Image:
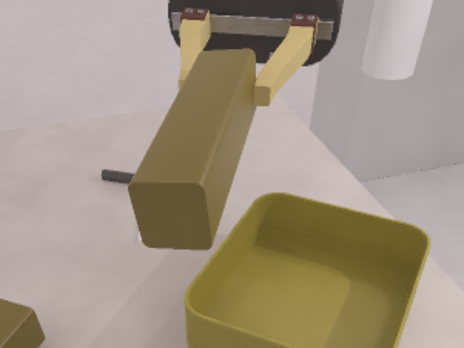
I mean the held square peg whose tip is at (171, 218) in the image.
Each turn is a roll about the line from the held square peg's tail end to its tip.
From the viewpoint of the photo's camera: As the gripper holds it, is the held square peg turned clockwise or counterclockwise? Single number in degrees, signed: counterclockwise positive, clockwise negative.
6
